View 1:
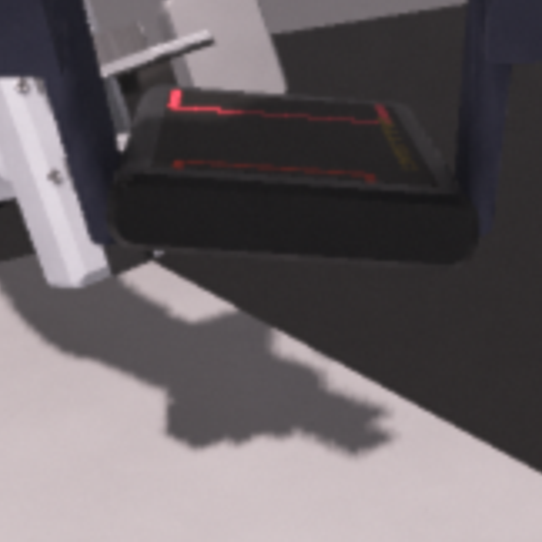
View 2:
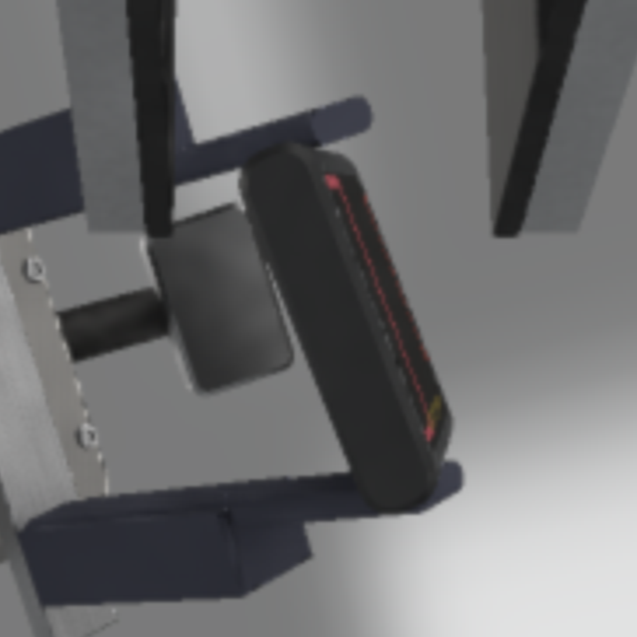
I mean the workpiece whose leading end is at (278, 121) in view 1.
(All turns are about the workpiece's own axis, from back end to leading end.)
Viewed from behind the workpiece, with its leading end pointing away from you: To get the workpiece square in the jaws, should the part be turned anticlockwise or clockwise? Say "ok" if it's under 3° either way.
Anticlockwise
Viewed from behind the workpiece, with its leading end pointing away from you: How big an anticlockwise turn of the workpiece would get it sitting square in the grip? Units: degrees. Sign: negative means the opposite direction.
7
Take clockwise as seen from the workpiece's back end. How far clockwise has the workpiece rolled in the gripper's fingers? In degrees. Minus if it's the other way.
7
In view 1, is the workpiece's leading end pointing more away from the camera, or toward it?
Away
